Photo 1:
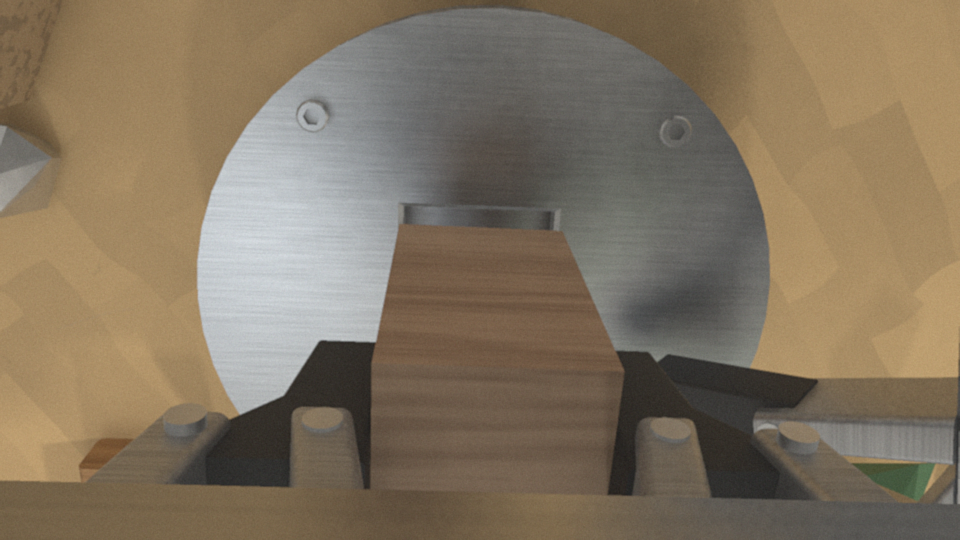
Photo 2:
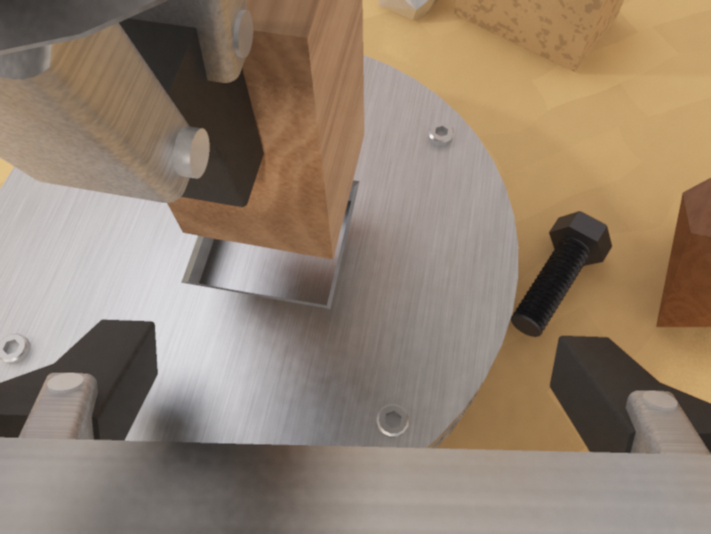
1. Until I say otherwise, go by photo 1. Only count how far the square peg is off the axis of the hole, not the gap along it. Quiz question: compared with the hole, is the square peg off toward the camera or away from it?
Toward it
